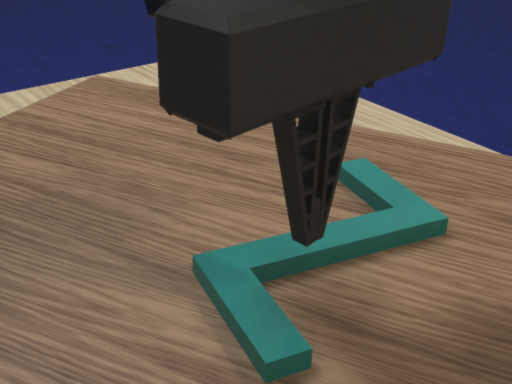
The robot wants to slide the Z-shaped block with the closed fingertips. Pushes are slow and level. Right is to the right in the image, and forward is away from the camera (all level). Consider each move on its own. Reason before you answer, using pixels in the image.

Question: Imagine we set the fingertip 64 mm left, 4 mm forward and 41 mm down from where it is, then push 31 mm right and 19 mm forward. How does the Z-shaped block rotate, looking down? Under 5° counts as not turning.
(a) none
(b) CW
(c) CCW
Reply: Center of mass: (326, 244)
Path: (180, 297) to (240, 277)
Looking along the push, its line passes 3 mm right of the center of mass.
That leaves almost no lever to turn it.
Answer: a

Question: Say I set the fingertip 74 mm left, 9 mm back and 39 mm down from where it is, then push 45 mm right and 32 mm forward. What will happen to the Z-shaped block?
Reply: Center of mass: (326, 244)
Path: (158, 310) to (247, 275)
Looking along the push, its line passes 2 mm right of the center of mass.
That leaves almost no lever to turn it.
Answer: It slides along with almost no turn.

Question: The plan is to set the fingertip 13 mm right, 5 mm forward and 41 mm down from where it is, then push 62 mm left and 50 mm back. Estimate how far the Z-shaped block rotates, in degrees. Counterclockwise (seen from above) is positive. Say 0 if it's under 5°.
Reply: Center of mass: (326, 244)
Path: (326, 300) to (201, 365)
Looking along the push, its line passes 38 mm left of the center of mass.
Pushing on the left turns it clockwise.
Answer: -10

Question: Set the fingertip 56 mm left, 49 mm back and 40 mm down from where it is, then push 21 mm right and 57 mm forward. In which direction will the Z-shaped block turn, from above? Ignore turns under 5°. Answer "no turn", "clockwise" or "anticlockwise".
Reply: Center of mass: (326, 244)
Path: (187, 369) to (236, 293)
Looking along the push, its line passes 32 mm left of the center of mass.
The fingertip meets that side 45° from head-on, so it slides along it, and the force ends up near the center of mass.
Answer: no turn

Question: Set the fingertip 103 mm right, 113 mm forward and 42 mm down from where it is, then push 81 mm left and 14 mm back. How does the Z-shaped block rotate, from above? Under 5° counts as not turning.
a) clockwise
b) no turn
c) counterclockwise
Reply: Center of mass: (326, 244)
Path: (446, 203) to (328, 211)
Looking along the push, its line passes 40 mm right of the center of mass.
Pushing on the right turns it counterclockwise.
Answer: c
